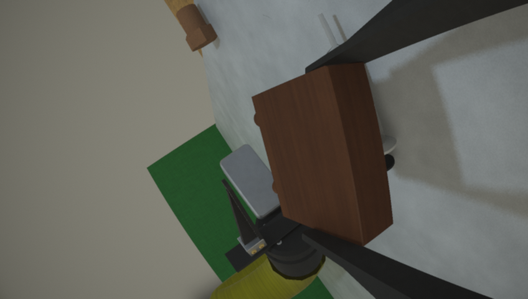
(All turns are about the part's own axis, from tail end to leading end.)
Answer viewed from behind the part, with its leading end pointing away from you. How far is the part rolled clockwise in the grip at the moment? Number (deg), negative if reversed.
-18
